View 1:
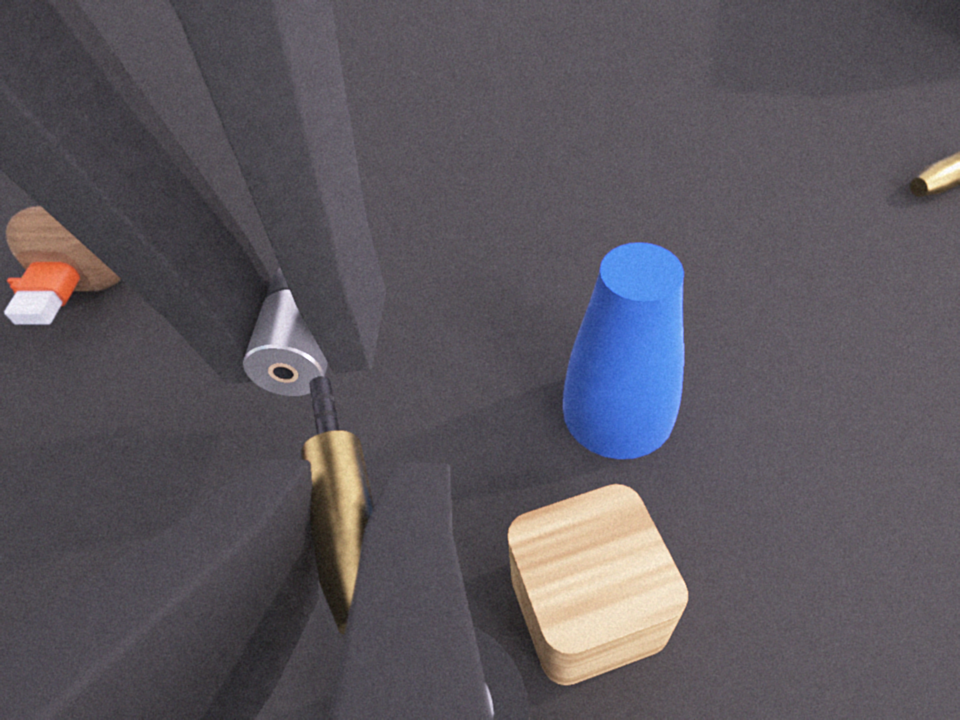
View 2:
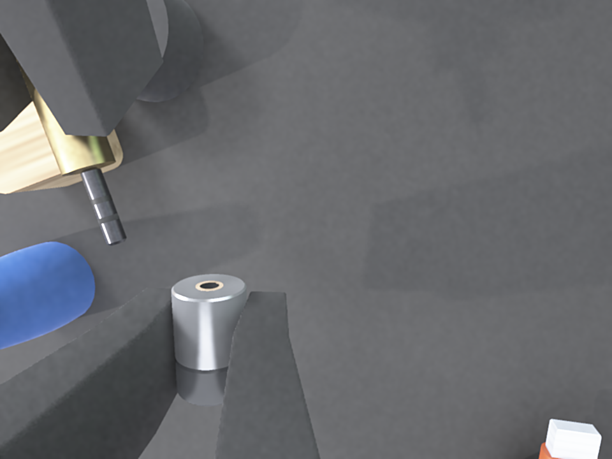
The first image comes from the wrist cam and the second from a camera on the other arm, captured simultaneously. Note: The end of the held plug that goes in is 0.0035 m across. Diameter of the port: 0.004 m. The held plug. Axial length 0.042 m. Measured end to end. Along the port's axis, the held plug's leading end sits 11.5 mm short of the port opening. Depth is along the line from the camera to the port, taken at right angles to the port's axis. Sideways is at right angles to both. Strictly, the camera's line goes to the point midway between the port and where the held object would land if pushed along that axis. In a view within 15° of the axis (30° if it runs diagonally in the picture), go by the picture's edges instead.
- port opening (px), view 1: [283, 373]
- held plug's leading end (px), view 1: [319, 380]
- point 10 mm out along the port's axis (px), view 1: [270, 415]
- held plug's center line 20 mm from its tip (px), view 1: [336, 481]
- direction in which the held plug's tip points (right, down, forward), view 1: [-0.27, -0.74, 0.62]
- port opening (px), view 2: [209, 285]
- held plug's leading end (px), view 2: [118, 243]
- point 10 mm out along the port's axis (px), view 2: [207, 239]
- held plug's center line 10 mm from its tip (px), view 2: [97, 190]
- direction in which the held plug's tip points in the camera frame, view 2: [0.29, 0.94, 0.16]
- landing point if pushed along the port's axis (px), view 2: [123, 302]
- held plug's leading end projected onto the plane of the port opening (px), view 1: [332, 330]
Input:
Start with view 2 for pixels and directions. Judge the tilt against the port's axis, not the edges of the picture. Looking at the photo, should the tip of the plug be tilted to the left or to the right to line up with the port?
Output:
To the left.
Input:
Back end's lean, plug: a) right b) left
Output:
b
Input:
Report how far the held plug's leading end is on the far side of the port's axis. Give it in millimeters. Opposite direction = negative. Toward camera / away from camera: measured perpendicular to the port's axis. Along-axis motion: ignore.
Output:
-4.7
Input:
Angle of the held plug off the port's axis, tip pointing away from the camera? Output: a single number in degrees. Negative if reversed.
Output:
-10
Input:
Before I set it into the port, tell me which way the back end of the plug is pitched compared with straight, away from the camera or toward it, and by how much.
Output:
Away from the camera by 10°
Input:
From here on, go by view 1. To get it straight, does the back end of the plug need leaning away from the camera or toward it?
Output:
Away from the camera
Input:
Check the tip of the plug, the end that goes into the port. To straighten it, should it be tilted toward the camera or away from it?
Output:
Toward the camera
